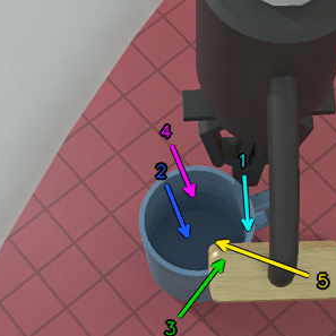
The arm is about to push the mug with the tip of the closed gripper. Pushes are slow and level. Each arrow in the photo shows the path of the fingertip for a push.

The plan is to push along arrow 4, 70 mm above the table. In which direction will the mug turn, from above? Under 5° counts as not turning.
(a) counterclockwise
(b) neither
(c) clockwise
b
